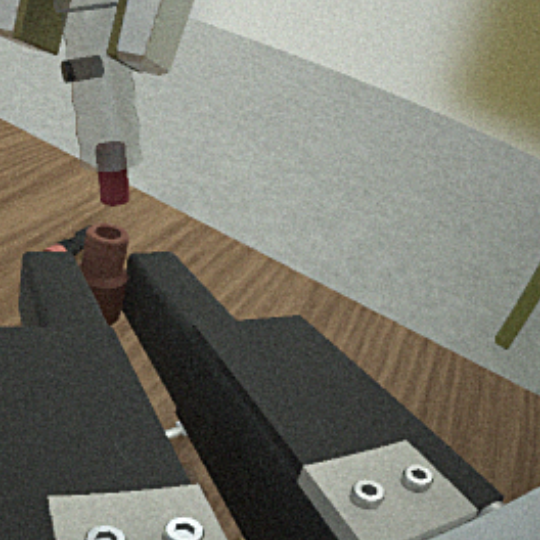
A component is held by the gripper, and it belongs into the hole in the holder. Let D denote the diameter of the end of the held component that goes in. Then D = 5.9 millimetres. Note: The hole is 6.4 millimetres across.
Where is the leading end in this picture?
(115,200)

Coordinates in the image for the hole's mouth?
(108,232)

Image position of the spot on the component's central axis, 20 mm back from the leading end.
(104,103)

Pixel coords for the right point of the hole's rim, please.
(122,234)

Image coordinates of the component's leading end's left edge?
(100,201)

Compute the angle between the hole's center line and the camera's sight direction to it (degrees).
64

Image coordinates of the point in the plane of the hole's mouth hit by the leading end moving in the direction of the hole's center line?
(104,262)

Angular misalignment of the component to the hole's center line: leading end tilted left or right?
right

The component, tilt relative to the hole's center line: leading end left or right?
right

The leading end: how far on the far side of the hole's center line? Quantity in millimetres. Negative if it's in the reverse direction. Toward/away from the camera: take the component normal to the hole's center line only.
-14
